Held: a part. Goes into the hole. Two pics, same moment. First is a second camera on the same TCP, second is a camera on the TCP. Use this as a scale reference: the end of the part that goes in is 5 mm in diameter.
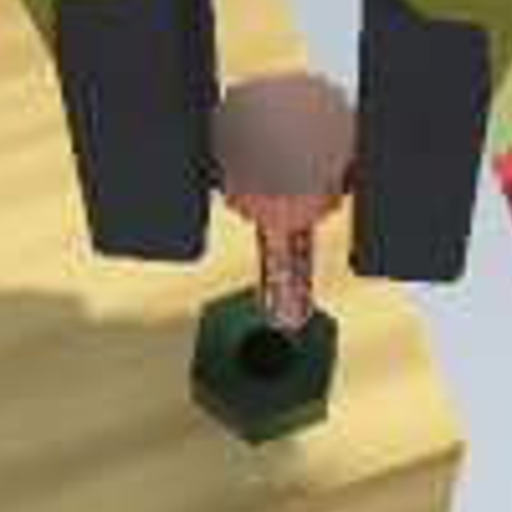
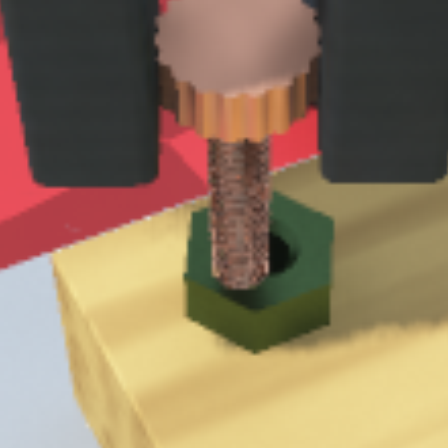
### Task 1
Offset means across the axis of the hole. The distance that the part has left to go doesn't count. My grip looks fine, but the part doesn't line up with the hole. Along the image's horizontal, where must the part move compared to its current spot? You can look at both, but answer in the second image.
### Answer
To the right of it.
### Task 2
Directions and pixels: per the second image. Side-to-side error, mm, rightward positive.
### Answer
-1.7 mm
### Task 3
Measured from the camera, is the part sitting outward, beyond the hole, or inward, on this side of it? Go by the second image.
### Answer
Inward
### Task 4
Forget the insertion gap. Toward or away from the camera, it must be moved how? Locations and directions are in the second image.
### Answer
Away from the camera
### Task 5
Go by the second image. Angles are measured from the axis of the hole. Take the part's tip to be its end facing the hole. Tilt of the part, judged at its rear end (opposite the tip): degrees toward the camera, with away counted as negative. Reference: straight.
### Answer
3°
